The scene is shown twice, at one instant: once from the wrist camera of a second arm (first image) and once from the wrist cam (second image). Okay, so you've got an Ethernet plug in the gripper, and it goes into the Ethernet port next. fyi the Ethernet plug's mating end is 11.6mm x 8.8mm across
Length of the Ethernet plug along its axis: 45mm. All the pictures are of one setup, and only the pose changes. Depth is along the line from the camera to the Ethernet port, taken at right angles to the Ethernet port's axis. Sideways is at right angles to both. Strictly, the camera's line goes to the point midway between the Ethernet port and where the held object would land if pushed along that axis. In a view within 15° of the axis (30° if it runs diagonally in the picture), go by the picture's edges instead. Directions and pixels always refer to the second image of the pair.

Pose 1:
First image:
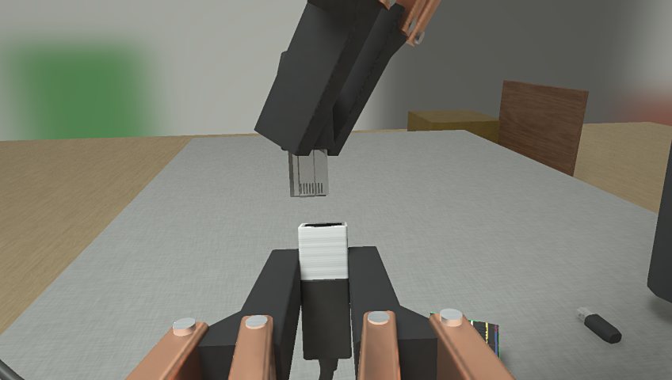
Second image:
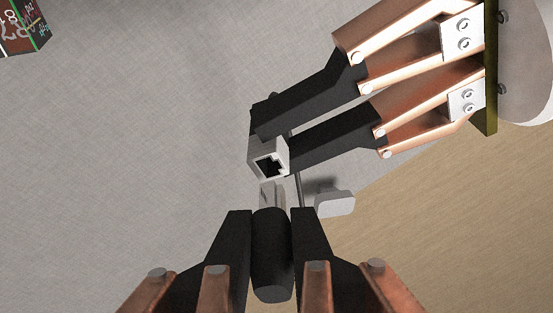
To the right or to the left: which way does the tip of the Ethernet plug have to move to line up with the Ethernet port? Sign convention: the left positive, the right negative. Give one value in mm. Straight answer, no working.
1.6
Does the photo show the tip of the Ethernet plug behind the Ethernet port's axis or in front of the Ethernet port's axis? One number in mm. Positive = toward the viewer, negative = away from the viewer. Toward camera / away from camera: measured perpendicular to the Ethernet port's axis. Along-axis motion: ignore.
-3.6
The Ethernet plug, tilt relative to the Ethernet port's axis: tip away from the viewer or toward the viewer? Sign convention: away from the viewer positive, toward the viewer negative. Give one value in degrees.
1
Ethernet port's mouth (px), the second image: (268, 167)
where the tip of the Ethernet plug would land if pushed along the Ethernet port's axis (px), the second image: (271, 173)
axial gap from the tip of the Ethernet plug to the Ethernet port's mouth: 9.5 mm

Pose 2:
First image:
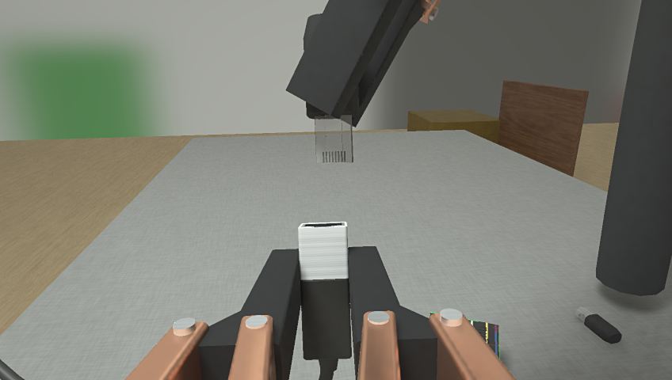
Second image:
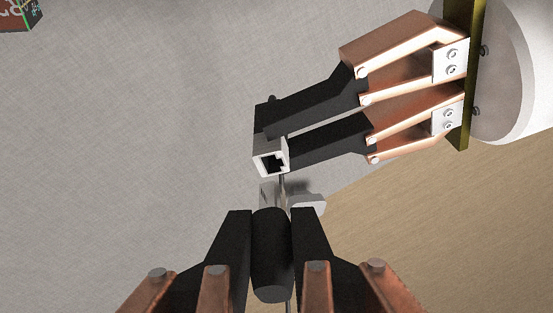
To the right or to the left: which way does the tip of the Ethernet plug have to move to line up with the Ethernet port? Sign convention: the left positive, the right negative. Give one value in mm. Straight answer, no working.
-0.1
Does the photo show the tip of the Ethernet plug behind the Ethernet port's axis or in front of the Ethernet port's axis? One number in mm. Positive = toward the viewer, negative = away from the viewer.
4.6
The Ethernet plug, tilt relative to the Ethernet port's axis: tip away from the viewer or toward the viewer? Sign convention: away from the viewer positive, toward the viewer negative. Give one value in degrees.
0
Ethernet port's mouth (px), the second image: (271, 164)
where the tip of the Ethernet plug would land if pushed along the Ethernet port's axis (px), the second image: (271, 157)
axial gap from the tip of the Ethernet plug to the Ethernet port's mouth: 19.7 mm

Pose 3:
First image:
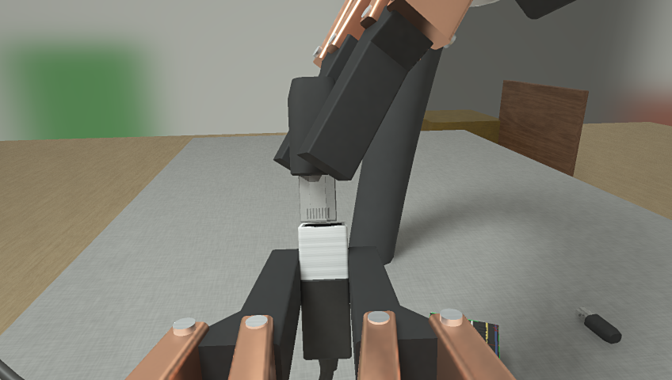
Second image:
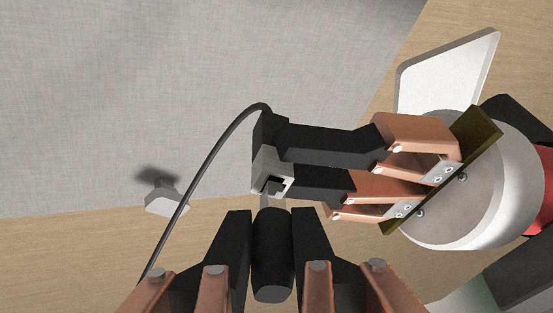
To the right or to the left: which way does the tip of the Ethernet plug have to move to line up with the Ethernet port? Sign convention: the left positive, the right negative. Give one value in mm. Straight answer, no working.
-0.5
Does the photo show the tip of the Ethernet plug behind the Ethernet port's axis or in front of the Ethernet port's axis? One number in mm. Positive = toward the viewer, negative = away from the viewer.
-1.4
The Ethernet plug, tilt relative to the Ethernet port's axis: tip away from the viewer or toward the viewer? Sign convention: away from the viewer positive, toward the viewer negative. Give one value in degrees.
0
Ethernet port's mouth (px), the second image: (272, 185)
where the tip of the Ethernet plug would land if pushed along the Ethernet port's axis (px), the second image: (271, 187)
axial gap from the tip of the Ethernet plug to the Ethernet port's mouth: 1.3 mm

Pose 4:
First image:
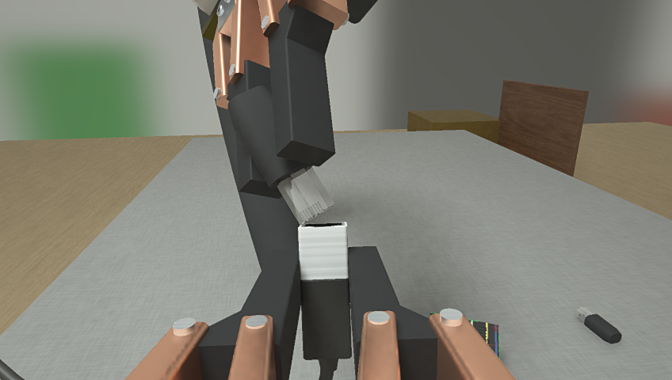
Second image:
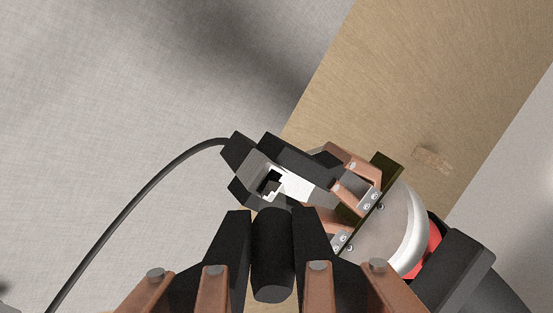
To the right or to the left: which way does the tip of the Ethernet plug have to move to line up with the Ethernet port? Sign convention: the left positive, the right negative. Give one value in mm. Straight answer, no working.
-1.5
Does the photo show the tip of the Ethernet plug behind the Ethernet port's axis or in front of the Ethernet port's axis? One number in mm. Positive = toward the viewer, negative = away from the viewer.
-1.0
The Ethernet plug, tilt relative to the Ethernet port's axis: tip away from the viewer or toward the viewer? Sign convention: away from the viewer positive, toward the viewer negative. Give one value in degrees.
-3
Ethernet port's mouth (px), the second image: (269, 182)
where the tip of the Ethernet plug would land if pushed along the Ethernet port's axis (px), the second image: (268, 186)
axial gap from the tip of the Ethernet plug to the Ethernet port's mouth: 3.3 mm
